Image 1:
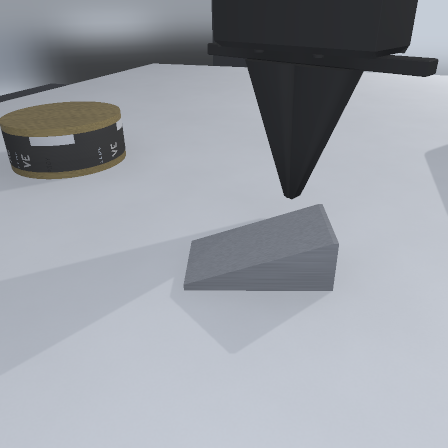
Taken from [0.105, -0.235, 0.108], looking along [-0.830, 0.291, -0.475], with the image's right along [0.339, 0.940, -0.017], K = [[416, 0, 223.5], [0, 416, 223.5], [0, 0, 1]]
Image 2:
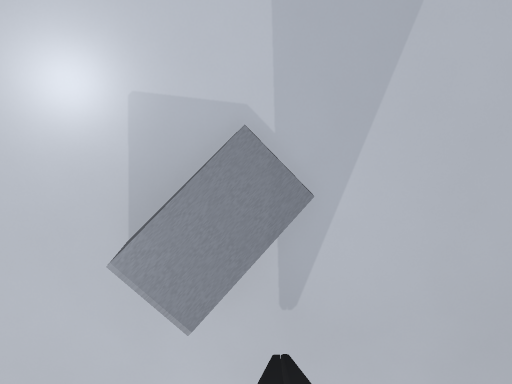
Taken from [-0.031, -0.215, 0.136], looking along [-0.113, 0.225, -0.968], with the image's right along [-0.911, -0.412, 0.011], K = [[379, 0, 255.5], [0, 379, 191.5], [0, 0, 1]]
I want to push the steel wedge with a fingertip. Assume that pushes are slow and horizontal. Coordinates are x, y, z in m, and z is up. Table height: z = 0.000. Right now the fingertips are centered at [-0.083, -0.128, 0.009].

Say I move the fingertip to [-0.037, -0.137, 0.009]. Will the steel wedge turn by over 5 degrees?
Yes

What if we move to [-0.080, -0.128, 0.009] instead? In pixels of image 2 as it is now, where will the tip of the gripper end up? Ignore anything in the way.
[272, 358]

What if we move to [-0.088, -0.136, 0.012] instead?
[303, 353]
